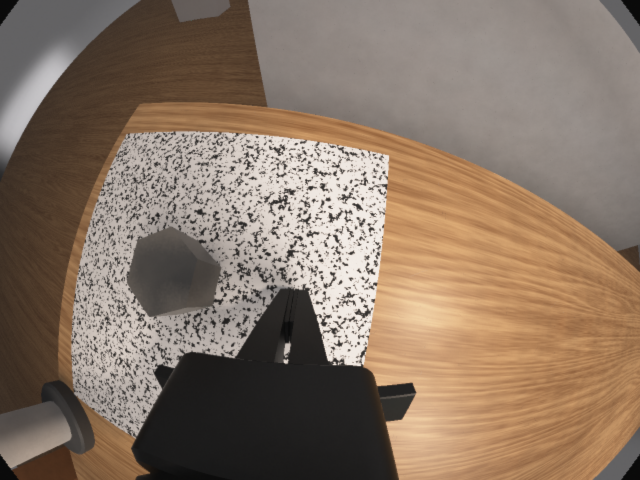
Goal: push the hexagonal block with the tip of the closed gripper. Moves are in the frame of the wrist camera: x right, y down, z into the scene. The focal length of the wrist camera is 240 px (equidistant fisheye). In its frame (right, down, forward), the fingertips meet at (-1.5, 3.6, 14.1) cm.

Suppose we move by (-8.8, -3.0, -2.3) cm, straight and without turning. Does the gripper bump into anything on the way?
Yes.
